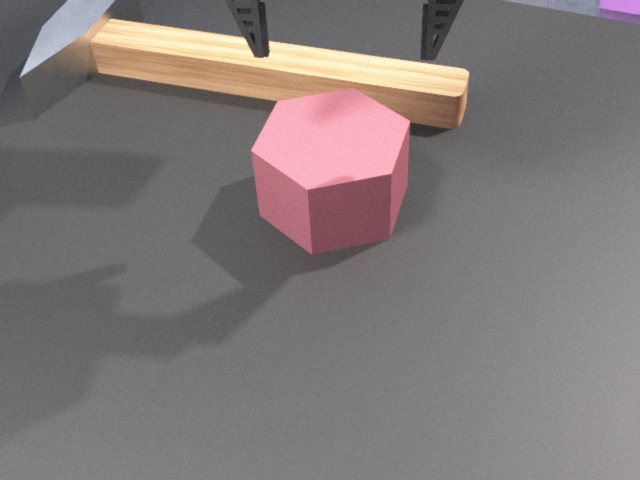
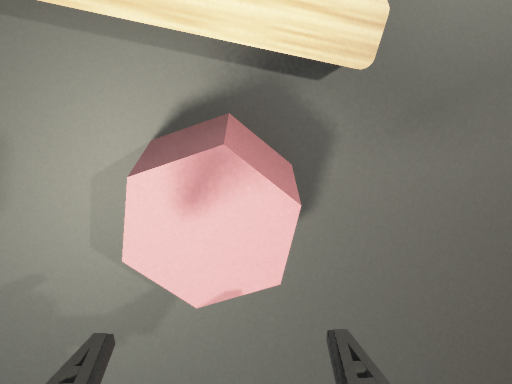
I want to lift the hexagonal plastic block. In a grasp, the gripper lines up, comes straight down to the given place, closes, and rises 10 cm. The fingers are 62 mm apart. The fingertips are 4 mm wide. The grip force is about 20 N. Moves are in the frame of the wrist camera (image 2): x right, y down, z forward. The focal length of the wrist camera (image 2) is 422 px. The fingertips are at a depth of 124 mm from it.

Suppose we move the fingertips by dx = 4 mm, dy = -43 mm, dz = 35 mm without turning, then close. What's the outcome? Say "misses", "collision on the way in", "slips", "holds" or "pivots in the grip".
collision on the way in

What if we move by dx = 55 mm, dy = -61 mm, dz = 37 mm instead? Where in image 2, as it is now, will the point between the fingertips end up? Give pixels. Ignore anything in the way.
[373, 142]

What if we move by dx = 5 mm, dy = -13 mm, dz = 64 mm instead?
[243, 257]
